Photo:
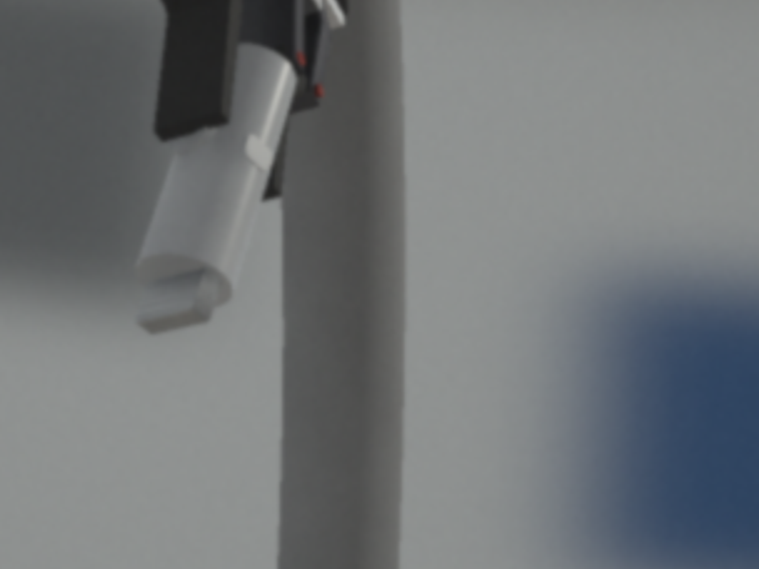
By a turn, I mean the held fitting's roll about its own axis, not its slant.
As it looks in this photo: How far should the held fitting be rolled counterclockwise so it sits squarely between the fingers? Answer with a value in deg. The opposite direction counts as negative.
-14
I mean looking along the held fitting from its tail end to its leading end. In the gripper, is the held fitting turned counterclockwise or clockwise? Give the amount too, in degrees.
14° clockwise
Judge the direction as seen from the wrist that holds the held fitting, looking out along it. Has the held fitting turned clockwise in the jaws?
Yes
